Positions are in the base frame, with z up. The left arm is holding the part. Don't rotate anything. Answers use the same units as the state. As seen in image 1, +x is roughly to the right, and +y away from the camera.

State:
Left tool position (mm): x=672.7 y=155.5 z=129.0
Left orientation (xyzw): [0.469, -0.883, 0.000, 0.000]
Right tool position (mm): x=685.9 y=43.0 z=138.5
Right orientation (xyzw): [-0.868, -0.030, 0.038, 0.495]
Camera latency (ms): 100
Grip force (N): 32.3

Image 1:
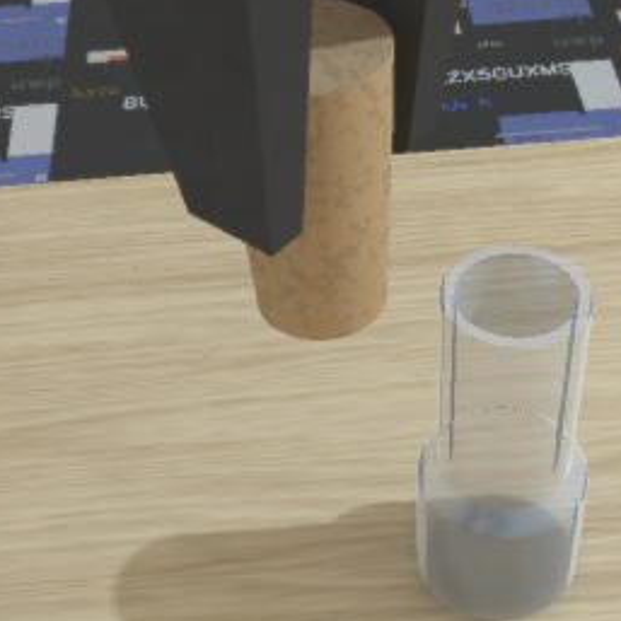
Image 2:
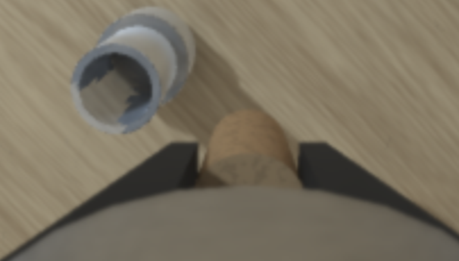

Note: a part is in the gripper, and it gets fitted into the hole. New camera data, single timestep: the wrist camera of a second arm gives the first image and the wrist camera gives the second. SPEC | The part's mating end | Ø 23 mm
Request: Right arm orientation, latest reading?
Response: [-0.868, -0.030, 0.038, 0.495]
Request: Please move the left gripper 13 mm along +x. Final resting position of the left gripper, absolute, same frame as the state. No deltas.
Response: x=685.7 y=155.5 z=129.0
